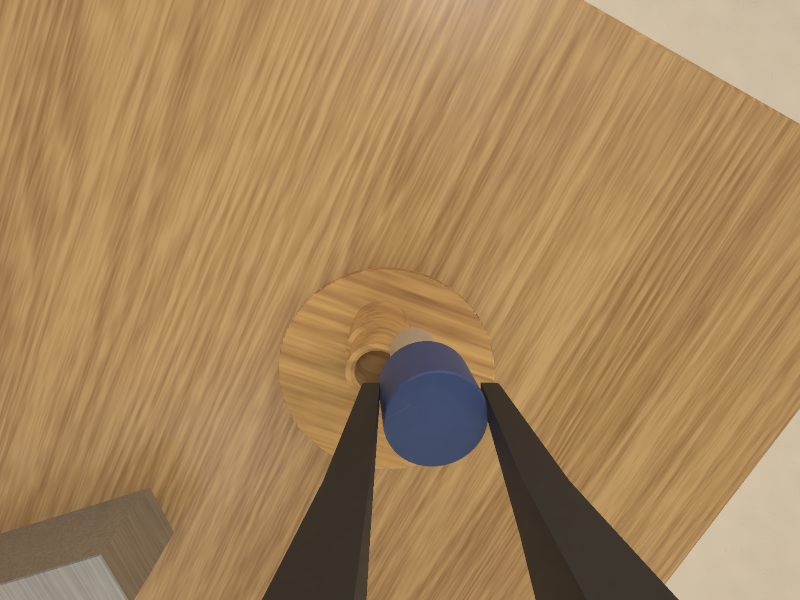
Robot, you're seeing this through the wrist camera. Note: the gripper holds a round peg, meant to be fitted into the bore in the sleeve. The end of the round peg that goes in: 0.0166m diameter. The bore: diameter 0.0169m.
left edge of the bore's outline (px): [353, 372]
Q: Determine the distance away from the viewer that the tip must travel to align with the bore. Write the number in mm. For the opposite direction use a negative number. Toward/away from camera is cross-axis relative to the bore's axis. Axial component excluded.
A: +11.1
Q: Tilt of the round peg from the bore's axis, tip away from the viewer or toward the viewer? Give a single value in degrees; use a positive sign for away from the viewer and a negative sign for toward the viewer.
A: 0
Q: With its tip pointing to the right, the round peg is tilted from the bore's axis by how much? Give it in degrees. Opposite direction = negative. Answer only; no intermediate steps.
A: -5
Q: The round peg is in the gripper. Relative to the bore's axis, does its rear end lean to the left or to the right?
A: right
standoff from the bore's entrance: 4.6 mm
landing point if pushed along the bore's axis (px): [412, 345]
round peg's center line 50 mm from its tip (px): [435, 419]
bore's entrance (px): [376, 373]
